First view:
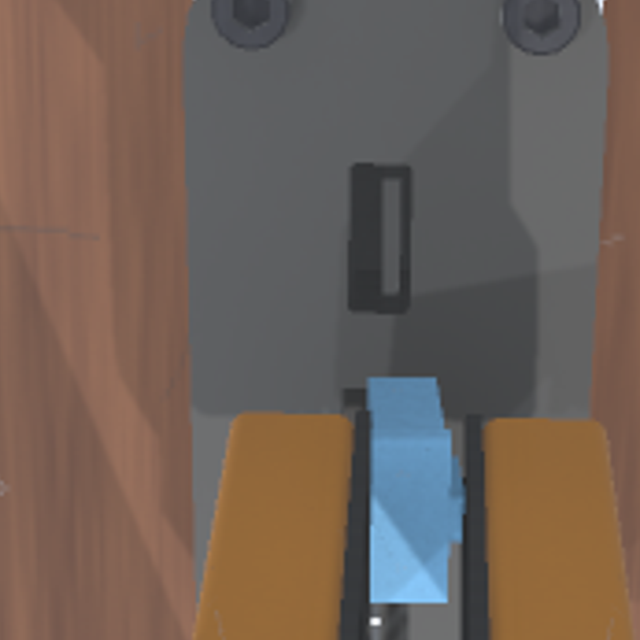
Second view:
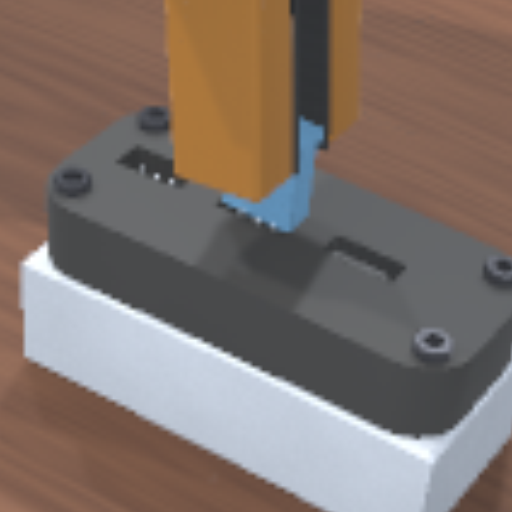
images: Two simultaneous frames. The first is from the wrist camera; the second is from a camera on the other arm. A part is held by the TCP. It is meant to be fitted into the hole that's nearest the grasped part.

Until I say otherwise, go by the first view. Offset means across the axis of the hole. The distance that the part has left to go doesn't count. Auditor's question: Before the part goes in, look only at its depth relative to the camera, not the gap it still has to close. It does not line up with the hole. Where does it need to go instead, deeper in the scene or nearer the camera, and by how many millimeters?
Deeper in the scene, 2.4 mm
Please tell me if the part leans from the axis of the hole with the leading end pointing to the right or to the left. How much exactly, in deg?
3.1 degrees left
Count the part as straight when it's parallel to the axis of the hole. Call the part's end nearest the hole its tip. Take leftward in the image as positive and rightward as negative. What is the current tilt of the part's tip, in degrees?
3.1°
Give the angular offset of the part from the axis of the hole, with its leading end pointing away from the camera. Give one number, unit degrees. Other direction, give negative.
2.1
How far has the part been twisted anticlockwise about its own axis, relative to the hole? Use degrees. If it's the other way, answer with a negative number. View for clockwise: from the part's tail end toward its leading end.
0.0
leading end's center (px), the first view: [400, 443]
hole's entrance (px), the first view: [376, 458]
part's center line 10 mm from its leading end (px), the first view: [405, 486]
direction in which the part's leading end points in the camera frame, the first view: [-0.04, -0.38, 0.92]
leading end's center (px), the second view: [265, 209]
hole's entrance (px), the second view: [258, 210]
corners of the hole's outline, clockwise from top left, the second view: [214, 204], [235, 187], [302, 216], [282, 234]
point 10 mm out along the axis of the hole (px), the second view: [263, 159]
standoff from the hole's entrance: 2.5 mm
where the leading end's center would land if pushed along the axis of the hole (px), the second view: [263, 222]
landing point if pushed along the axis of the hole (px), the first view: [401, 433]
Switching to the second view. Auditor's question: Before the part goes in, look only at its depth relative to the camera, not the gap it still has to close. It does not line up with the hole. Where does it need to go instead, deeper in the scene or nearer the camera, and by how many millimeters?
Deeper in the scene, 2.9 mm
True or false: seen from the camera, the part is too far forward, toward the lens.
True
